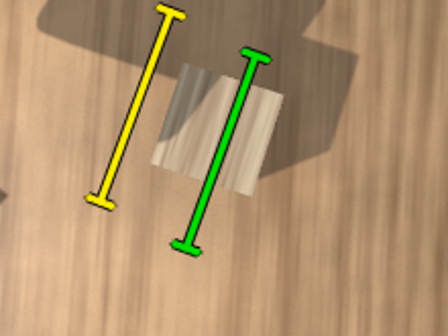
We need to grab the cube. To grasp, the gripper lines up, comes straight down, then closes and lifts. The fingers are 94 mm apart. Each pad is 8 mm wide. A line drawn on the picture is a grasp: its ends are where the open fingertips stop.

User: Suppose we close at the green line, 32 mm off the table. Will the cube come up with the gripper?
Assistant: Yes.
